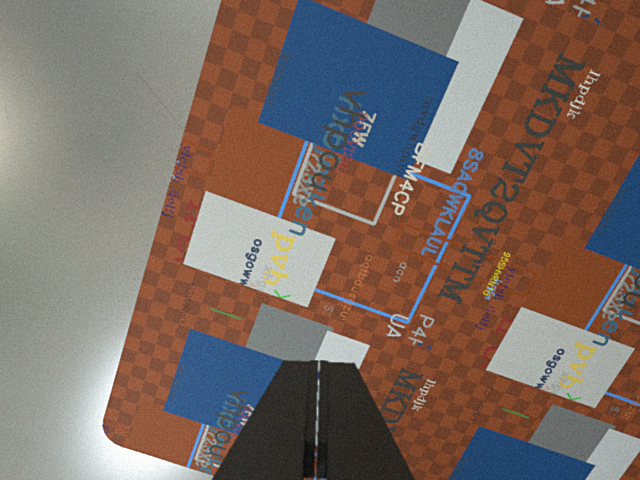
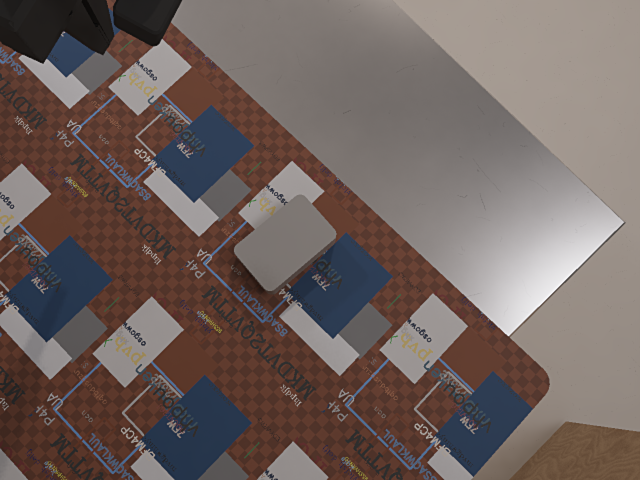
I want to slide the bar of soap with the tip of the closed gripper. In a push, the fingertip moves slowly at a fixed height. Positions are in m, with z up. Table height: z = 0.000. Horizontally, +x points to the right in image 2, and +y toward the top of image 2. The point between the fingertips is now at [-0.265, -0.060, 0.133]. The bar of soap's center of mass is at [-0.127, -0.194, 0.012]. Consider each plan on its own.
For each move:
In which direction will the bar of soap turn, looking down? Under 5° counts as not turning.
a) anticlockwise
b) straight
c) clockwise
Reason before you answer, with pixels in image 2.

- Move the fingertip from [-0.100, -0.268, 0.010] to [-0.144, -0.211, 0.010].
Center of mass: [285, 244]
Path: [315, 326] to [267, 263]
Looking along the push, its line passes 0.024 m left of the center of mass.
Pushing on the left turns it clockwise.
Answer: c

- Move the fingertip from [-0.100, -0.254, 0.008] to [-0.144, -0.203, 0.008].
Center of mass: [285, 244]
Path: [315, 311] to [266, 255]
Looking along the push, its line passes 0.019 m left of the center of mass.
Pushing on the left turns it clockwise.
Answer: c

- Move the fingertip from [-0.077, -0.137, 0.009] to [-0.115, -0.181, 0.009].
Center of mass: [285, 244]
Path: [339, 185] to [299, 231]
Looking along the push, its line passes 0.001 m left of the center of mass.
That leaves almost no lever to turn it.
Answer: b

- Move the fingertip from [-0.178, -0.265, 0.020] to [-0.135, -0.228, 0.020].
Center of mass: [285, 244]
Path: [226, 322] to [276, 280]
Looking along the push, its line passes 0.021 m right of the center of mass.
Pushing on the right turns it counterclockwise.
Answer: a

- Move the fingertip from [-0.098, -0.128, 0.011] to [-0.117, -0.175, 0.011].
Center of mass: [285, 244]
Path: [316, 175] to [296, 225]
Looking along the push, its line passes 0.002 m left of the center of mass.
That leaves almost no lever to turn it.
Answer: b
